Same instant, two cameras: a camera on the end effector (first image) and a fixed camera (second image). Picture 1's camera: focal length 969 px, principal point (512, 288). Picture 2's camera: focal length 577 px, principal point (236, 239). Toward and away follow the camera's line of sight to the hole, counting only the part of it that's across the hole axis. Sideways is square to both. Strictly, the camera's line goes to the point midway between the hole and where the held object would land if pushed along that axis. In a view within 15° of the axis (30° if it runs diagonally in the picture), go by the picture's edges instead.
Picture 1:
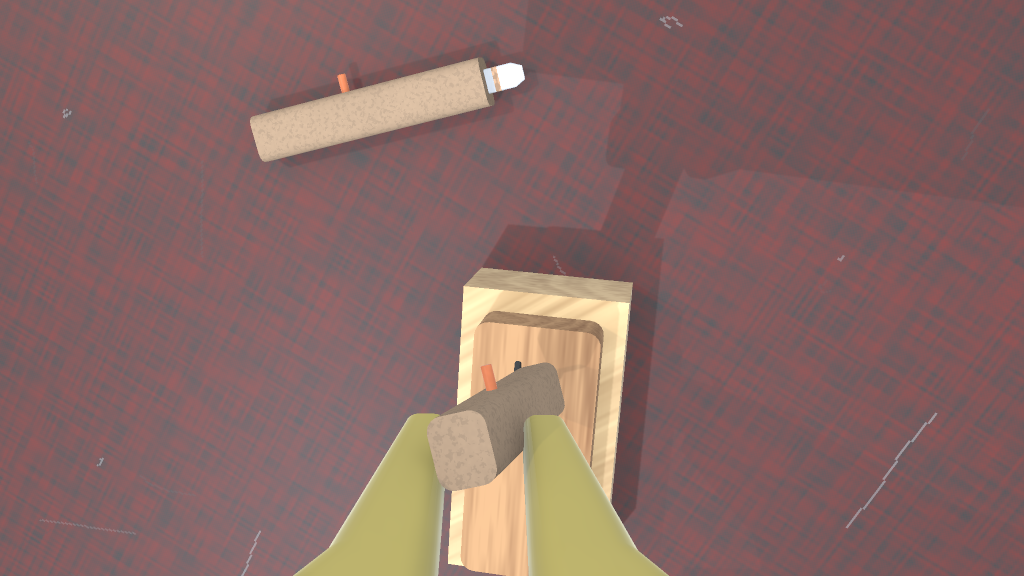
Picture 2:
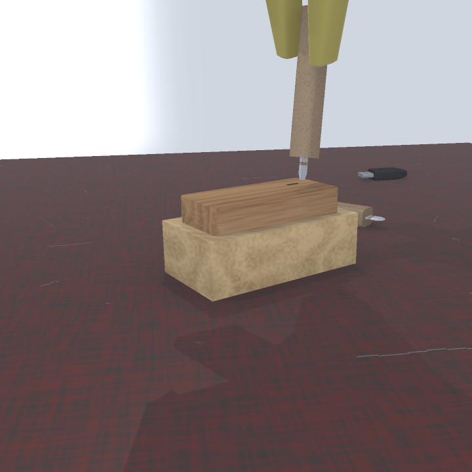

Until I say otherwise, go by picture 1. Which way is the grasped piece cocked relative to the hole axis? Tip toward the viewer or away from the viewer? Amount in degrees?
7 degrees away
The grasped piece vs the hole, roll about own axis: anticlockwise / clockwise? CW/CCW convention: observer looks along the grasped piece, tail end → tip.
Anticlockwise
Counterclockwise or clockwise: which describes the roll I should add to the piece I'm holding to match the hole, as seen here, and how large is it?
Clockwise, 20°.
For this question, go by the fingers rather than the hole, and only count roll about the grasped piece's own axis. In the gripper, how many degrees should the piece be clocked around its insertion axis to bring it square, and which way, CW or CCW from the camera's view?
15° CW
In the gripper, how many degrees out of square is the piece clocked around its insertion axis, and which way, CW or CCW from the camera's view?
15° CCW
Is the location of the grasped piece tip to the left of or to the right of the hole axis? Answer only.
Right
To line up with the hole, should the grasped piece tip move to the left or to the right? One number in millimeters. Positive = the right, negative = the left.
-5.8
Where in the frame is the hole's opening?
(517, 374)
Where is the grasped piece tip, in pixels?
(547, 385)
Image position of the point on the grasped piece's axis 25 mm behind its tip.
(517, 408)
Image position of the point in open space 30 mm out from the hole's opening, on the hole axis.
(488, 432)
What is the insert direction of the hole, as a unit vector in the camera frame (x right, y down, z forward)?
[0.16, -0.21, 0.96]
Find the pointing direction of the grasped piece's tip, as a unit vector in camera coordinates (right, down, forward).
[0.23, -0.05, 0.97]
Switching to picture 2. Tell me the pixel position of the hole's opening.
(292, 184)
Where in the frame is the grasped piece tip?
(302, 179)
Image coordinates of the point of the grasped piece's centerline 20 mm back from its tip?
(307, 121)
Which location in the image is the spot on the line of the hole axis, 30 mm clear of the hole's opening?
(293, 97)
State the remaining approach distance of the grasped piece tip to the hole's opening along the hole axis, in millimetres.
2.5 mm
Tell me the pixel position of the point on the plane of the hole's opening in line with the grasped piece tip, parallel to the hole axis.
(302, 186)
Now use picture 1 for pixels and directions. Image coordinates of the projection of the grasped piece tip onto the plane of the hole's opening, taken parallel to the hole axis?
(548, 381)
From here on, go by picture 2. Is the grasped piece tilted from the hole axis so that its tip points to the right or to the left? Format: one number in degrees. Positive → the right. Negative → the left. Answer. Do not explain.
-4
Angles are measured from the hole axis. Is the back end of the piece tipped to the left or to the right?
right
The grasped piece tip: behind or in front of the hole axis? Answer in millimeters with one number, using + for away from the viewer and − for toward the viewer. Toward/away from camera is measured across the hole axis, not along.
-5.0
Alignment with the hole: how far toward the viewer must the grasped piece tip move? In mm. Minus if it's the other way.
-5.0
